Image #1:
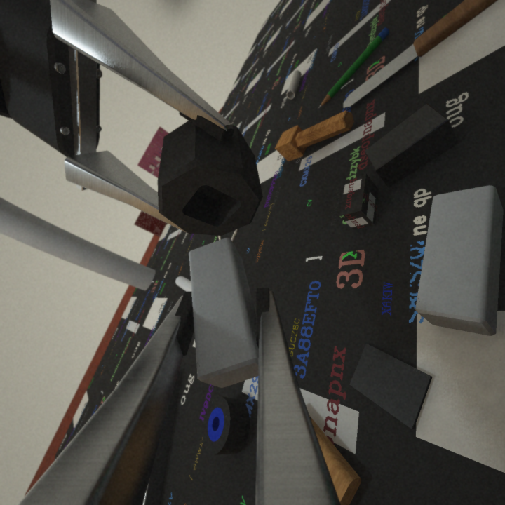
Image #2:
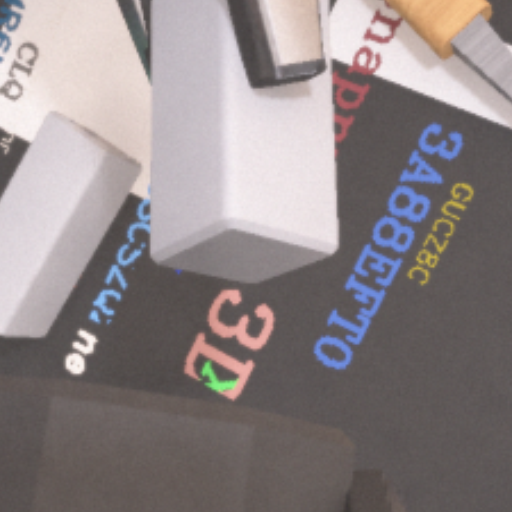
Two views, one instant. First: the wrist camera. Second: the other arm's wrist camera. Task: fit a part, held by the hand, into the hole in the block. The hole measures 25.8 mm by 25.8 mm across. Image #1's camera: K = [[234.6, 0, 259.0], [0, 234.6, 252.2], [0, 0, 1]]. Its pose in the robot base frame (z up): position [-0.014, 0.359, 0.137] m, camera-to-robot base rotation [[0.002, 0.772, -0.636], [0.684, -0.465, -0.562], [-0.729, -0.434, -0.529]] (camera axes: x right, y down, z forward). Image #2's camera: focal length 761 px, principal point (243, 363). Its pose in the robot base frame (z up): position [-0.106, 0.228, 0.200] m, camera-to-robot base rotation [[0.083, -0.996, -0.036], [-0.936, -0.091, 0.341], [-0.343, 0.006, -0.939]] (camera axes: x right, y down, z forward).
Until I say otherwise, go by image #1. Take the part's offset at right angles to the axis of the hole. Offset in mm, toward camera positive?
-10 mm
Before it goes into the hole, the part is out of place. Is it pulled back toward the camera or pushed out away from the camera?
Pushed out
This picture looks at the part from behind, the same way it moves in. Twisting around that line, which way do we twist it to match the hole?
Counterclockwise.
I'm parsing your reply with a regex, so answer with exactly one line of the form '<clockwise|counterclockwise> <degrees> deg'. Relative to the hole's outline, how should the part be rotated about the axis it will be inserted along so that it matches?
counterclockwise 36 deg
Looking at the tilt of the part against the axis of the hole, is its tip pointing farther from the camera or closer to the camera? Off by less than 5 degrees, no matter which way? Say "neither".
farther
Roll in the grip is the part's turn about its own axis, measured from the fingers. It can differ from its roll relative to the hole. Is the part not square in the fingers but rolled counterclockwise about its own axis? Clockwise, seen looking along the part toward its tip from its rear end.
yes
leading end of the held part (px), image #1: (216, 255)
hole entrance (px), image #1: (211, 207)
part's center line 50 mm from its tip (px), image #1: (232, 347)
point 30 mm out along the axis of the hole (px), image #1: (213, 252)
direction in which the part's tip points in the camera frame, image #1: [-0.24, -0.75, 0.62]
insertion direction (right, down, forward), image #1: [-0.13, -0.84, 0.53]
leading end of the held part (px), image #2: (243, 259)
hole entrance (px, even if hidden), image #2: (160, 407)
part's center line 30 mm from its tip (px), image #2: (240, 87)
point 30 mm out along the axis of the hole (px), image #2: (191, 216)
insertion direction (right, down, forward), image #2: [-0.14, 0.98, -0.13]
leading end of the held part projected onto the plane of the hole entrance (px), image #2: (219, 417)
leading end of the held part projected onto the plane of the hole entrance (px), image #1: (215, 219)
